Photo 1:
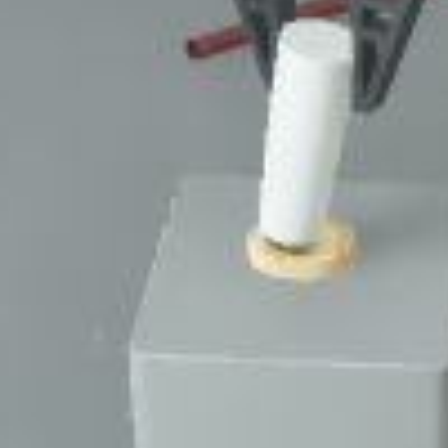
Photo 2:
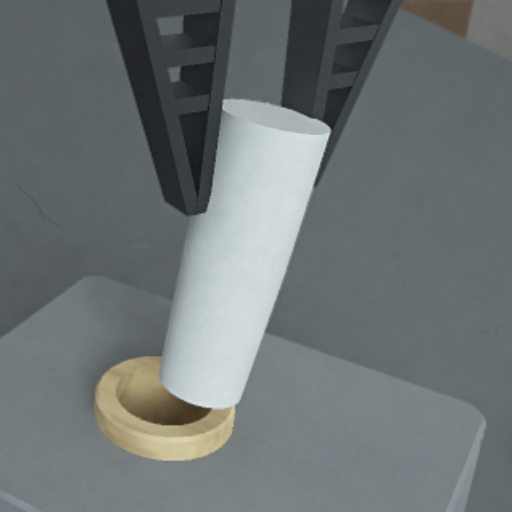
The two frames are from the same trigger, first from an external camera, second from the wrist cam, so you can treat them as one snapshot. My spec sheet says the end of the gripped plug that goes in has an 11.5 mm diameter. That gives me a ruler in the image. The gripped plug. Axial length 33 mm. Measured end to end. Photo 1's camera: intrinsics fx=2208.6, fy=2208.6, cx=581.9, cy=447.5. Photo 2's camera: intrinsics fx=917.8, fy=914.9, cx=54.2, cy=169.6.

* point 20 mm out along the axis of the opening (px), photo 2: (177, 250)
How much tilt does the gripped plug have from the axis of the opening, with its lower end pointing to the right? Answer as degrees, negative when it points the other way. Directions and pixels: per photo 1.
-9
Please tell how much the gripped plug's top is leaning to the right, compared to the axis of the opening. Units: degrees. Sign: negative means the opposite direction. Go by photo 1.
9
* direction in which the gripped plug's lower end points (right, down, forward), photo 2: [-0.19, 0.93, 0.30]
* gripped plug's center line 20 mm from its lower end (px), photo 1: (308, 117)
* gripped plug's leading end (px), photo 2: (199, 384)
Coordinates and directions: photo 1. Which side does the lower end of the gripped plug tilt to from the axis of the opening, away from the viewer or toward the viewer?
away
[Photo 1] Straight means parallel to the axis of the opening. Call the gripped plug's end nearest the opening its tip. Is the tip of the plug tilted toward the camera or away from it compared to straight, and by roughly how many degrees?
Away from the camera, 6°
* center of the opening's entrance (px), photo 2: (165, 394)
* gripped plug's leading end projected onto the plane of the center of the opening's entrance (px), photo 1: (291, 251)
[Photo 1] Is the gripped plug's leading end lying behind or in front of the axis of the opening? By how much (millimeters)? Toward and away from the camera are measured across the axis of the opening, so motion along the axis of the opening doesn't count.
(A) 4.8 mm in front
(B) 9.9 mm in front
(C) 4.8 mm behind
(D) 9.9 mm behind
A
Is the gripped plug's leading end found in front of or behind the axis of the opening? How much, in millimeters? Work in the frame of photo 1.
4.8 mm in front
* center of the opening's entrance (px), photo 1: (301, 236)
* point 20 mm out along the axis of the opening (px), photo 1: (300, 122)
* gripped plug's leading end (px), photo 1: (290, 226)
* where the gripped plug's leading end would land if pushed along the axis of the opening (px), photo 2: (196, 414)
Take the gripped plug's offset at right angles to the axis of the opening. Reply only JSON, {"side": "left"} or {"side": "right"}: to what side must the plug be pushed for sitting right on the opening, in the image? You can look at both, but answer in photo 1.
{"side": "right"}
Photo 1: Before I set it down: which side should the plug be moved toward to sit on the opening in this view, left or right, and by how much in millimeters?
Right, 1.7 millimeters
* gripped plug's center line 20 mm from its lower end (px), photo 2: (242, 229)
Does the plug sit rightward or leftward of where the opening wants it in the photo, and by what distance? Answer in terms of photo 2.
Rightward, 4.0 mm
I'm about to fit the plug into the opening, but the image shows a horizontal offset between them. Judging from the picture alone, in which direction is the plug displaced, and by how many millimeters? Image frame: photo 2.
Right, 4.0 mm.
